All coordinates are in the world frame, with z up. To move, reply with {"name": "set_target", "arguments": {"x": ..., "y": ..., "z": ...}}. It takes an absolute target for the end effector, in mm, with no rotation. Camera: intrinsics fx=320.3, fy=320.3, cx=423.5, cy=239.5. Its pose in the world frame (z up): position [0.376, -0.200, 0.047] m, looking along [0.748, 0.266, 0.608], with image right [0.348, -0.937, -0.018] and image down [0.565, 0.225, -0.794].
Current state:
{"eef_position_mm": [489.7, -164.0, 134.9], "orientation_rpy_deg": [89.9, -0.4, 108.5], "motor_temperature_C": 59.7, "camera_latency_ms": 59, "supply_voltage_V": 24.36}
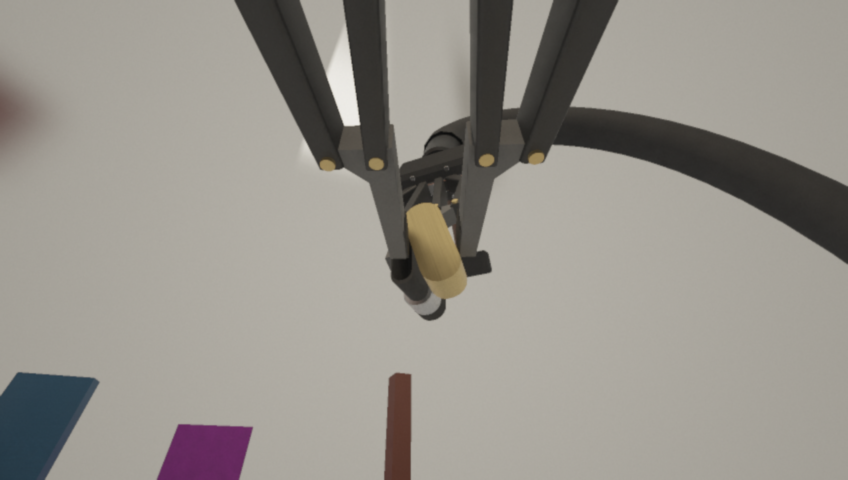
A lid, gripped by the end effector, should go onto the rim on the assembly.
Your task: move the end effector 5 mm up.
{"name": "set_target", "arguments": {"x": 489.7, "y": -164.0, "z": 139.9}}

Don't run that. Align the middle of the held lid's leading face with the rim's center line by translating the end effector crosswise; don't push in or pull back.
{"name": "set_target", "arguments": {"x": 488.8, "y": -138.0, "z": 152.6}}
